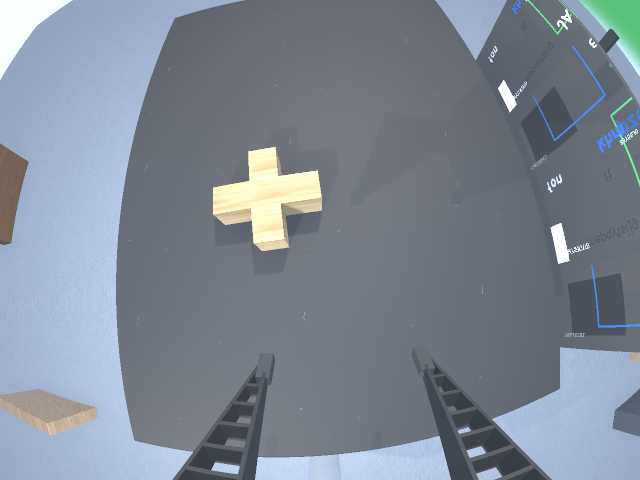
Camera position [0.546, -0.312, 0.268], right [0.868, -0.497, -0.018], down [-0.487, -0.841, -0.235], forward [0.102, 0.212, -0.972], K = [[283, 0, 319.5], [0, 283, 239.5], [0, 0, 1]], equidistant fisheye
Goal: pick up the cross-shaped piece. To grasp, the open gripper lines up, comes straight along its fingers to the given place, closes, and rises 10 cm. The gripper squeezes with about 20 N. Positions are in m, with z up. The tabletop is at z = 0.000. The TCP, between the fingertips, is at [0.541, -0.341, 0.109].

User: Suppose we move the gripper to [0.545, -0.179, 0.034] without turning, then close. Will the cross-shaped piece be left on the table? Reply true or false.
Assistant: true

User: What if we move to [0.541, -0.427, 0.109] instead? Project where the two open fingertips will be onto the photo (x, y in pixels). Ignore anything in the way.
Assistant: [348, 469] and [467, 450]

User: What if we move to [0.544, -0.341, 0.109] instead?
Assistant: [278, 355] and [415, 348]

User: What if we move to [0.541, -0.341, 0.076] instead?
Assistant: [283, 348] and [397, 344]

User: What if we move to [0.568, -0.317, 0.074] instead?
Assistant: [299, 300] and [411, 295]
